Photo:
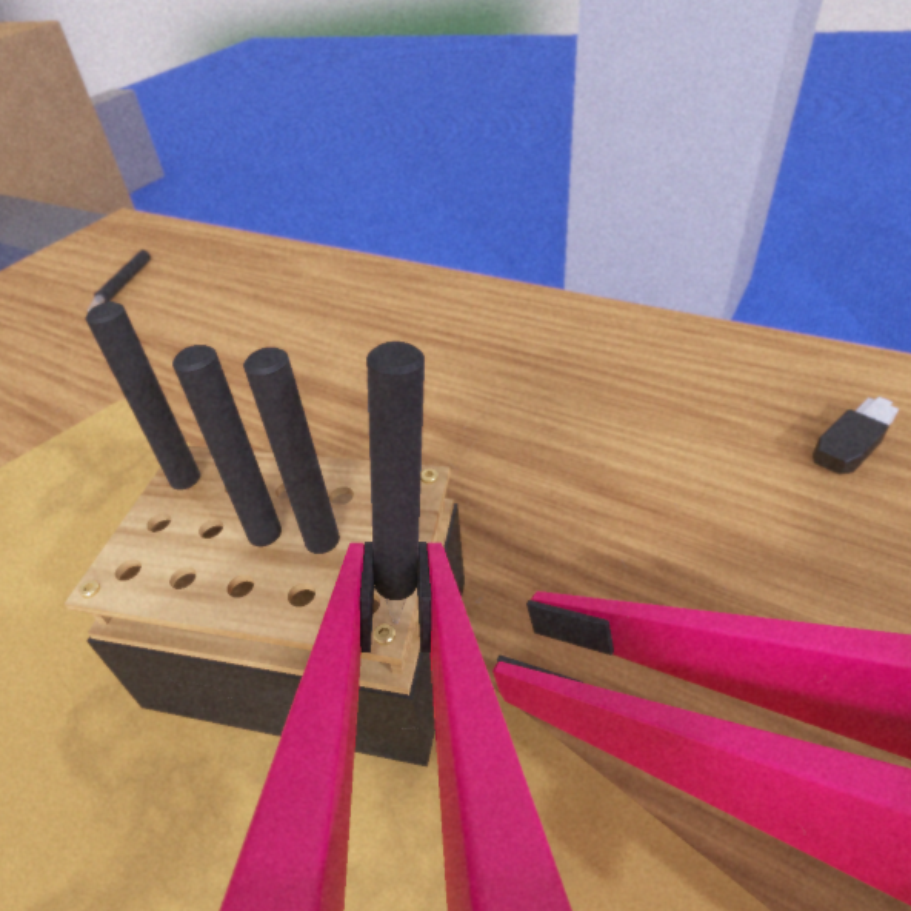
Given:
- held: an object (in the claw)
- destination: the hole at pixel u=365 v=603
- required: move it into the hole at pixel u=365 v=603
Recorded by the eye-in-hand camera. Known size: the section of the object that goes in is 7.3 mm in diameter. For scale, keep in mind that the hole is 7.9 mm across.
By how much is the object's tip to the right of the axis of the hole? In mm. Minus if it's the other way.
+6.5
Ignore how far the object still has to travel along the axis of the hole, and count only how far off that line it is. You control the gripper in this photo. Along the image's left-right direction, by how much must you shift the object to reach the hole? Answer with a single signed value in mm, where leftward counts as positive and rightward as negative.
+6.5 mm
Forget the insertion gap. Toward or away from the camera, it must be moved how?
Away from the camera
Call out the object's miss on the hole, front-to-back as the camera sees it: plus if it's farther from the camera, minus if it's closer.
-8.0 mm
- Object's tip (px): (395, 621)
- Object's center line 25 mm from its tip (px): (395, 559)
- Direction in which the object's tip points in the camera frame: [0.00, 0.77, 0.64]
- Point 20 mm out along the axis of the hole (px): (353, 558)
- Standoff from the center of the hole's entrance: 0.2 mm
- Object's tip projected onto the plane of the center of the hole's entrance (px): (395, 622)
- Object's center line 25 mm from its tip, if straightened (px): (382, 563)
